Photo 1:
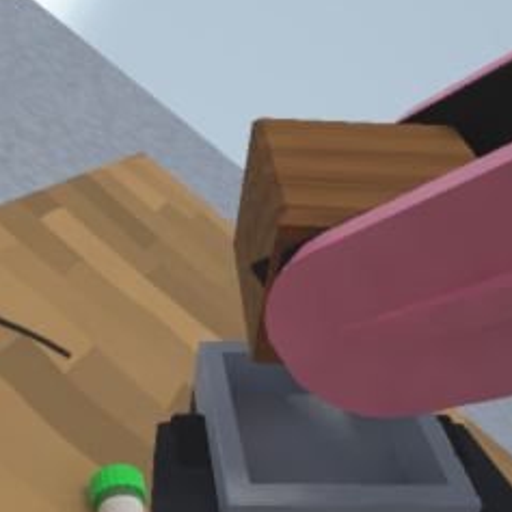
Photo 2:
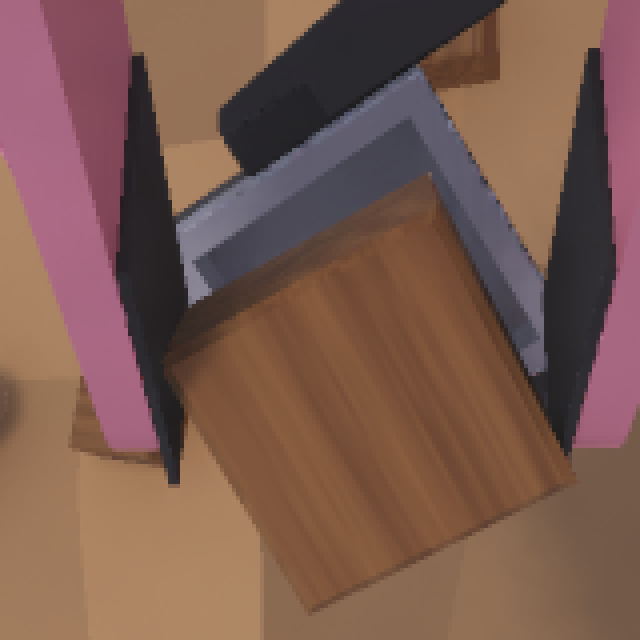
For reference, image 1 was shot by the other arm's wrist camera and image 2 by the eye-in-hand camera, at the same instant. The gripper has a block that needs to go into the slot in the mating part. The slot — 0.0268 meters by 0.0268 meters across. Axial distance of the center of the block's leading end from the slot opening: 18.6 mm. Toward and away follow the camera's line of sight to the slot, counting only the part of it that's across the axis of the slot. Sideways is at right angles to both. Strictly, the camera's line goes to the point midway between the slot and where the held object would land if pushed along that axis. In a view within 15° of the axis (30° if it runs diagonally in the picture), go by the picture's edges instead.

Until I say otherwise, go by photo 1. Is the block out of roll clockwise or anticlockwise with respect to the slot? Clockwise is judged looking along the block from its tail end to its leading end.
clockwise
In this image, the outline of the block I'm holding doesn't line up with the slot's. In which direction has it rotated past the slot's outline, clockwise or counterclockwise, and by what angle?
Clockwise, 4.1°.
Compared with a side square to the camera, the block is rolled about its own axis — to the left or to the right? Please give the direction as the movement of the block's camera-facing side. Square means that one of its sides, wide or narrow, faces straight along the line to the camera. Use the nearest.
right
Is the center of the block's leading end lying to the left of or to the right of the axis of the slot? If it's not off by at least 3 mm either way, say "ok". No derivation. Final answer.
ok
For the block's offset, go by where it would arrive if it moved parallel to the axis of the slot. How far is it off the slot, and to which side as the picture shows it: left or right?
2 mm to the left
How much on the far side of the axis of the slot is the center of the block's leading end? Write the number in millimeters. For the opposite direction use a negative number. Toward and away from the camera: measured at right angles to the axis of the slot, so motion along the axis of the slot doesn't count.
0
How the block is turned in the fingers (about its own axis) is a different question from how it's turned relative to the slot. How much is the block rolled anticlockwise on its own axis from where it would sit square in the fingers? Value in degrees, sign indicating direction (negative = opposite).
+28.1
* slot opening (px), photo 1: x=324, y=412
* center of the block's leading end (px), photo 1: x=339, y=307
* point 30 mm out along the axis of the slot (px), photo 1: x=376, y=238
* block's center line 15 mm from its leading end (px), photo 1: x=366, y=208
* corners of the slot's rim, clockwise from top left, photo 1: x=221, y=352, x=385, y=353, x=449, y=484, x=249, y=484
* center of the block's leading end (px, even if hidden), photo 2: x=368, y=363
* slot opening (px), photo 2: x=367, y=300
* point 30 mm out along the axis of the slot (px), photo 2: x=368, y=372
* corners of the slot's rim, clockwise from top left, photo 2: x=191, y=261, x=409, y=116, x=541, y=338, x=329, y=467
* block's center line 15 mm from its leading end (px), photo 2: x=369, y=406
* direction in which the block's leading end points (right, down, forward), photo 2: [0.03, -0.41, 0.91]
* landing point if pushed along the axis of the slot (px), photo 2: x=368, y=319
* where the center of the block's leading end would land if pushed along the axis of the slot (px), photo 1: x=311, y=407
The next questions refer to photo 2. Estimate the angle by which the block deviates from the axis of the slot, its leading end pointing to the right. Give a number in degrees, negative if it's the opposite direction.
0.0
